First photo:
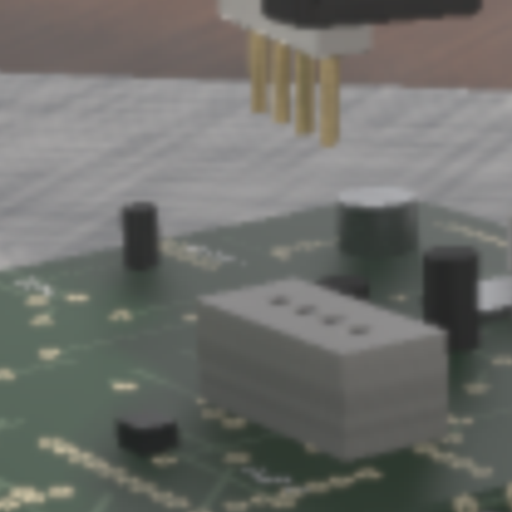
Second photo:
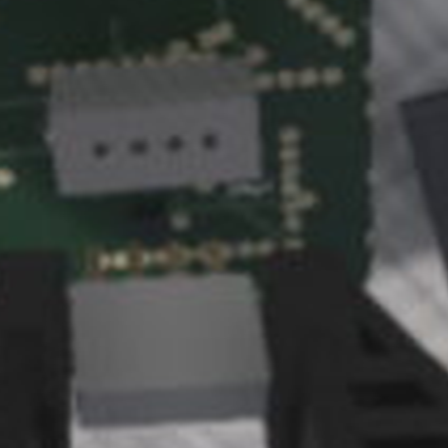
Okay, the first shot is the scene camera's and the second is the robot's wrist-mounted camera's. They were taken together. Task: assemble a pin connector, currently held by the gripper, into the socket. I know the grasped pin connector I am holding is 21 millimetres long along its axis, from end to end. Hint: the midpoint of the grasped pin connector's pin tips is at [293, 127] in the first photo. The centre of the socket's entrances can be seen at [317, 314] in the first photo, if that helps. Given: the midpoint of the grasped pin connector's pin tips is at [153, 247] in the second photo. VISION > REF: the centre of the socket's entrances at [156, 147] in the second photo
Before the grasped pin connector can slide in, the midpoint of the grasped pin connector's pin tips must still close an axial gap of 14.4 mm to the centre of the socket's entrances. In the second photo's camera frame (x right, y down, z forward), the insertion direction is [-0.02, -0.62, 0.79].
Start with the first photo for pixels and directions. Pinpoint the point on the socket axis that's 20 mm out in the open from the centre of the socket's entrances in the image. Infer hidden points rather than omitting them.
[307, 52]
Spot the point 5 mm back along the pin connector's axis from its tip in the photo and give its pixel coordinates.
[293, 61]
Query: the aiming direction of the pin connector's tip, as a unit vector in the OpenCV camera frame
[0.03, 0.96, 0.29]
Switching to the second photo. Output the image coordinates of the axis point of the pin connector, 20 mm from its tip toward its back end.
[173, 400]
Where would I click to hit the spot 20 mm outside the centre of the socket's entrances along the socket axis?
[160, 275]
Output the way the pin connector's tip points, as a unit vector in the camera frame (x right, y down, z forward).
[-0.09, -0.61, 0.79]
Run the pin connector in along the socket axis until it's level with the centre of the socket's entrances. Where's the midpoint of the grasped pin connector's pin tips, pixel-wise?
[151, 157]
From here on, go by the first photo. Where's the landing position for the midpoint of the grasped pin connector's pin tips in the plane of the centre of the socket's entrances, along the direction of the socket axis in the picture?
[300, 315]
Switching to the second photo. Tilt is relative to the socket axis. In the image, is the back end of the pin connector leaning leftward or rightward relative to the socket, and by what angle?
Rightward, 4°
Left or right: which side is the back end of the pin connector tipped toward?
Right
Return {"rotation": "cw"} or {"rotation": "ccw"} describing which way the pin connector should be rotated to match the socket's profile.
{"rotation": "ccw"}
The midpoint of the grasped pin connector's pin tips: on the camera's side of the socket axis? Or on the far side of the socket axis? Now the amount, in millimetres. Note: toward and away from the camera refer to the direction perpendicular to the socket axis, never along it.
far side, 1 mm
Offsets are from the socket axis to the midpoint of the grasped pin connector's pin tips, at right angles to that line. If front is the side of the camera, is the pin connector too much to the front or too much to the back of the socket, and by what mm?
Too much to the back, 1 mm.
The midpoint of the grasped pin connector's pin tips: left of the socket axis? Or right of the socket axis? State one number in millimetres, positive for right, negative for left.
-1
